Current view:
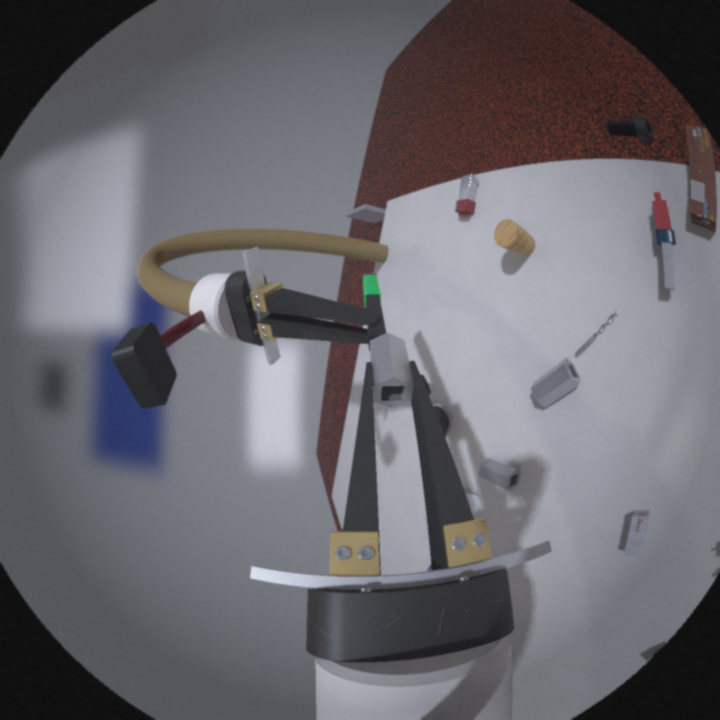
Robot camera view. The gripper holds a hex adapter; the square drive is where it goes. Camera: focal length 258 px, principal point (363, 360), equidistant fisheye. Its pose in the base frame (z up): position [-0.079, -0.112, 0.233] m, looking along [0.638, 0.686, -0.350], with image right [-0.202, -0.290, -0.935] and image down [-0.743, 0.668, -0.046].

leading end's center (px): (386, 347)
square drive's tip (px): (377, 343)
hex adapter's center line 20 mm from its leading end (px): (389, 368)
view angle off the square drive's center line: 32°
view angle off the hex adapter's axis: 40°
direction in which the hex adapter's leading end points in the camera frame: [-0.01, -0.67, 0.74]
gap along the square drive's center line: 3.0 mm
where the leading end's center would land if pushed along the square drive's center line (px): (386, 345)
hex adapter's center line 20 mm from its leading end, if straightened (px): (389, 365)
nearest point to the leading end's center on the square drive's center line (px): (378, 345)

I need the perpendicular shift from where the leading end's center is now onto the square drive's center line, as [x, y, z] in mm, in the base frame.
[1.6, 0.0, 6.2]

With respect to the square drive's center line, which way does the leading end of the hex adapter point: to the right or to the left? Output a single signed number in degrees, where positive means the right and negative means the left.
1

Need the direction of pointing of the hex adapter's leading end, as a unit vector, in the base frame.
[0.97, 0.06, -0.22]

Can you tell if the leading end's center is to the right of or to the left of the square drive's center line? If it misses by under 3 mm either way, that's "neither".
right

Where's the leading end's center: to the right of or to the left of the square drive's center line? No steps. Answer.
right

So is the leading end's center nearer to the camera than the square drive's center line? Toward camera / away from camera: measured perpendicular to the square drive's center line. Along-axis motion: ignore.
no

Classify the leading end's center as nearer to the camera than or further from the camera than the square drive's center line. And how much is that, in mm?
2.8 mm further

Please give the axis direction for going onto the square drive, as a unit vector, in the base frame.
[0.96, 0.17, -0.24]

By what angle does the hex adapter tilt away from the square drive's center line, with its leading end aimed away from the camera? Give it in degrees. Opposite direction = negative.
-6

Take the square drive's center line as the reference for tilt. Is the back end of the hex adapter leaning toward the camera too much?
No
